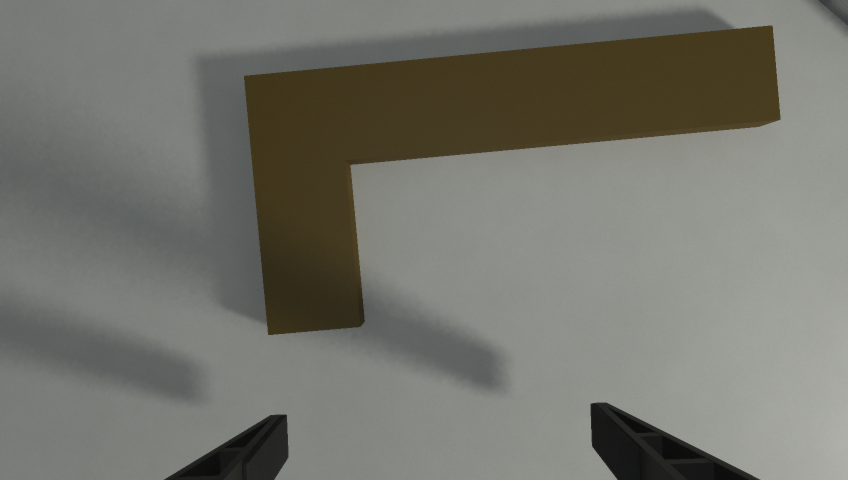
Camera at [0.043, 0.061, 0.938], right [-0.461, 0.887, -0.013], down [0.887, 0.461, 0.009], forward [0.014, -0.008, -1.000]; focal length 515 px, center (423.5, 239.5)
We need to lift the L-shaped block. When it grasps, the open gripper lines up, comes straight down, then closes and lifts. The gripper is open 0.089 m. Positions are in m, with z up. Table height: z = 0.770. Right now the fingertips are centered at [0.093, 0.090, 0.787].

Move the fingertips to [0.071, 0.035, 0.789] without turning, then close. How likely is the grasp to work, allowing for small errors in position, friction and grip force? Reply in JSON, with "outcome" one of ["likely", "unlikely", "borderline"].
{"outcome": "unlikely"}

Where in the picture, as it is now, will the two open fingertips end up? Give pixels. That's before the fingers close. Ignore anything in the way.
[156, 285] and [461, 273]

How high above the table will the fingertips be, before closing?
0.019 m
